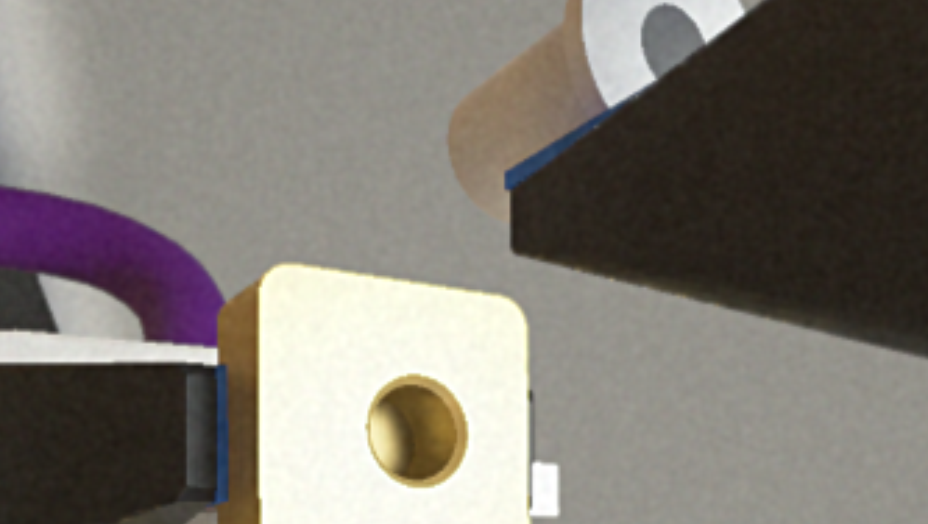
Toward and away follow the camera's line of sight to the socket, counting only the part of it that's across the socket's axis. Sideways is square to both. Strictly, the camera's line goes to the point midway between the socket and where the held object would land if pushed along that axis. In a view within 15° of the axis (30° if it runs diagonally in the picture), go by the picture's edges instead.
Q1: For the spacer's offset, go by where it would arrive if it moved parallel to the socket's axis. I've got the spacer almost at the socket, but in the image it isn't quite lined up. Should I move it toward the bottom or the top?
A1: bottom
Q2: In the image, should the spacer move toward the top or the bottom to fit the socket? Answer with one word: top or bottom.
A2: bottom
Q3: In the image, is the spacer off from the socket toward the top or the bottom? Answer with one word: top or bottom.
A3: top
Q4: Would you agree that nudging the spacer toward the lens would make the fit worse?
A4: Yes
